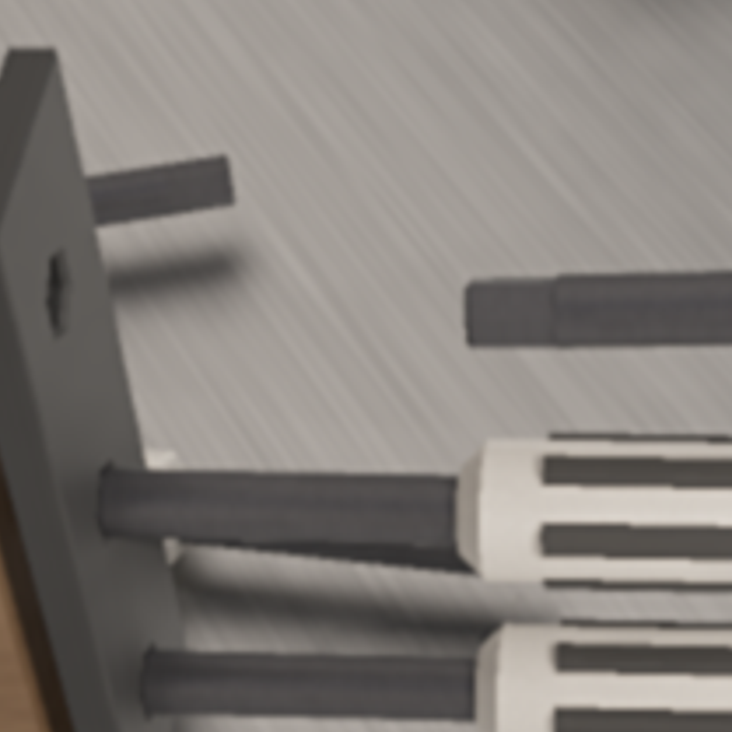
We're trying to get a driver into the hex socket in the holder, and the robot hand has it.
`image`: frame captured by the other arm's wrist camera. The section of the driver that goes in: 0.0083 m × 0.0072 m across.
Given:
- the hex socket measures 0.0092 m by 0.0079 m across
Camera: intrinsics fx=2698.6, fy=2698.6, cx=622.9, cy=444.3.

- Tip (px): (467, 313)
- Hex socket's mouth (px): (59, 293)
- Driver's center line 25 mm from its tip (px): (694, 308)
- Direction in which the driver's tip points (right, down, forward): [-1.00, 0.02, 0.06]
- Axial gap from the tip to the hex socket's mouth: 44.8 mm
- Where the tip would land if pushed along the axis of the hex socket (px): (65, 307)
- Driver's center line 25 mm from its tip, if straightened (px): (694, 317)
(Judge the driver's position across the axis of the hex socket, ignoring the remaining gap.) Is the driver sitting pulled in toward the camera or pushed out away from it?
Pushed out away from the camera, 2.8 mm.
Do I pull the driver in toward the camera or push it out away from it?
Pull it in toward the camera, 2.8 mm.
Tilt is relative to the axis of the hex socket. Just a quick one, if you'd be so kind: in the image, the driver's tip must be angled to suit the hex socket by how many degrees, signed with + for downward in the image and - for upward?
-2°
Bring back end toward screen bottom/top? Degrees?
Toward screen bottom, 2°
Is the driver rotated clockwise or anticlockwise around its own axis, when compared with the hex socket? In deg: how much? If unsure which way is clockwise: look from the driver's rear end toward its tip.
Clockwise, 2 degrees
